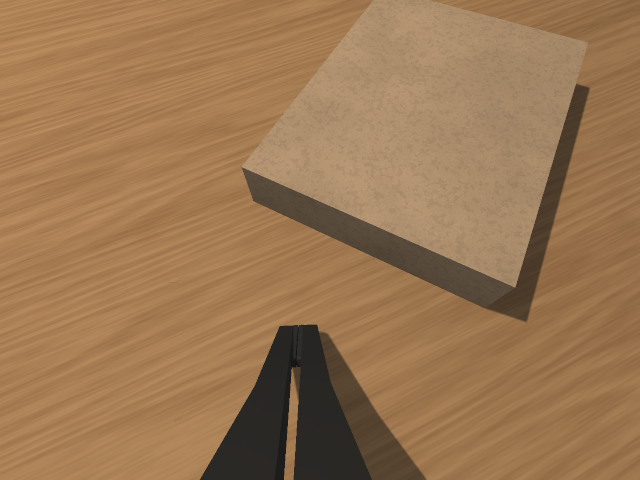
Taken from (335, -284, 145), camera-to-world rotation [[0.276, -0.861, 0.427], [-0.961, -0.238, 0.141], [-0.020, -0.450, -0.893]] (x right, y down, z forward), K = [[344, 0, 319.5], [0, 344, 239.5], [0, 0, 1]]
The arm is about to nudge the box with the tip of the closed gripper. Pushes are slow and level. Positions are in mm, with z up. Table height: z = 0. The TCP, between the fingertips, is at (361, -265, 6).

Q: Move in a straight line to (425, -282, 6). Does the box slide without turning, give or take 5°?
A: Yes.

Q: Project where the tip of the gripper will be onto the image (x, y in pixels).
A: (374, 207)

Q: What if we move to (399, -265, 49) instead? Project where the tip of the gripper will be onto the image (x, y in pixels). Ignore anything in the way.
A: (323, 190)
